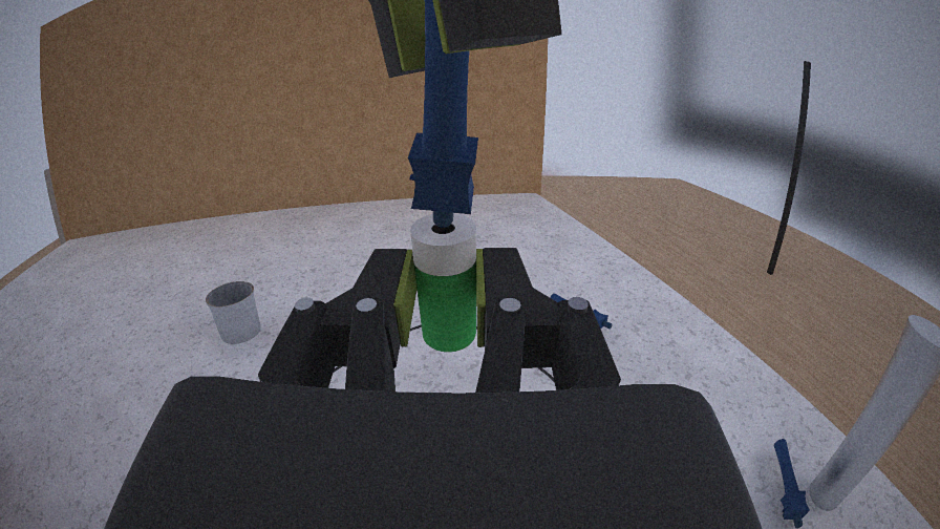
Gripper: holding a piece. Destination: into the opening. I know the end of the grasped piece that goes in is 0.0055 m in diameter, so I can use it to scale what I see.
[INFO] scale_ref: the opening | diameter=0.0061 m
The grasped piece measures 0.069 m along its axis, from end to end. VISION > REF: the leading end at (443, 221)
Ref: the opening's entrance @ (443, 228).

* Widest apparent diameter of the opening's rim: 23 px
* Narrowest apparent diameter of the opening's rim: 11 px
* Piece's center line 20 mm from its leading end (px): (444, 159)
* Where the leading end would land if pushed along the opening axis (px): (443, 228)
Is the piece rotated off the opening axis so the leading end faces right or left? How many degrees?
2.6 deg left
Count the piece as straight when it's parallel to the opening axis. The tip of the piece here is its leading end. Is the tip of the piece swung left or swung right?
It's swung left.
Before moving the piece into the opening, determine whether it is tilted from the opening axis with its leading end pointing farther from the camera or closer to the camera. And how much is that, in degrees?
16.5 deg farther
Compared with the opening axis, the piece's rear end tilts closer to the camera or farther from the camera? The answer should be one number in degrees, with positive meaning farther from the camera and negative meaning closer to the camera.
-16.5
